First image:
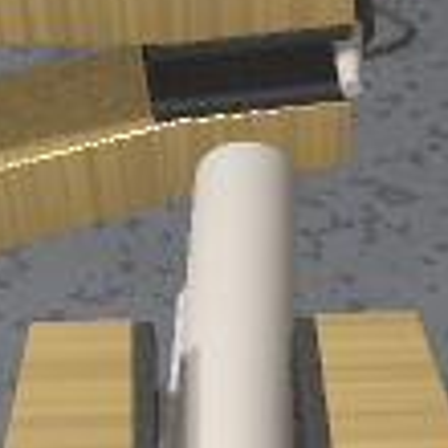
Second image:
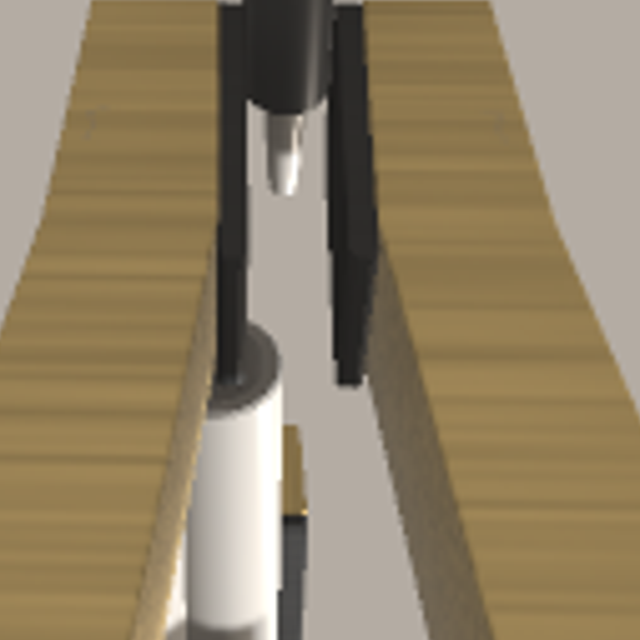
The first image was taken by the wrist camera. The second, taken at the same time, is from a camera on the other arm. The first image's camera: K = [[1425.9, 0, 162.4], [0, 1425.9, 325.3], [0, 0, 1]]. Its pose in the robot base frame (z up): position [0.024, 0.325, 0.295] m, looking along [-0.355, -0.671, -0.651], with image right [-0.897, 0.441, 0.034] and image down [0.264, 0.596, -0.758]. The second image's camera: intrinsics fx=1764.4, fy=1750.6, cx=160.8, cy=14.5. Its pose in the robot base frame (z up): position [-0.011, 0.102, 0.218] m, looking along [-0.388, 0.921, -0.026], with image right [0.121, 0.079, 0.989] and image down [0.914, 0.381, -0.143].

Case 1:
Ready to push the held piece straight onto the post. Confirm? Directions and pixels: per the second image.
Not yet. Move the held piece 4.7 mm right and 10.6 mm away from the camera. Then push it straight on.
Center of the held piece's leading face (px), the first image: (246, 179)
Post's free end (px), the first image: (351, 89)
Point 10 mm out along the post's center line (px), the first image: (357, 155)
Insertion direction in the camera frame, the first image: [0.04, -0.73, 0.68]
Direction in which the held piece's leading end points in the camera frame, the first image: [0.07, -0.72, 0.69]
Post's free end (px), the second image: (282, 186)
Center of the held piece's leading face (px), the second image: (213, 362)
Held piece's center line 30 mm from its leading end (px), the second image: (216, 610)
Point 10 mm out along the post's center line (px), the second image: (279, 279)
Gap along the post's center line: 7.3 mm
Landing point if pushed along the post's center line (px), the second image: (213, 293)
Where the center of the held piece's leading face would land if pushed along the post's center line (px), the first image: (245, 131)

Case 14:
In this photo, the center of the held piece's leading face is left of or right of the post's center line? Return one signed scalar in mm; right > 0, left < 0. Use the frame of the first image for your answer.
-10.6

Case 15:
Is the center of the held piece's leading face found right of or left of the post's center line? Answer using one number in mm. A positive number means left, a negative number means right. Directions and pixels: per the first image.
10.6

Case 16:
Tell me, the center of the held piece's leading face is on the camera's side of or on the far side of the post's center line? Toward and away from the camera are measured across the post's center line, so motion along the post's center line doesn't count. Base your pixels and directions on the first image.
Far side

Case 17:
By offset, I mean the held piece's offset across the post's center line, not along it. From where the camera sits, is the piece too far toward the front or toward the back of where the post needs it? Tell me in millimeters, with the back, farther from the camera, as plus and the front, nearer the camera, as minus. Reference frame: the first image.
+4.6 mm
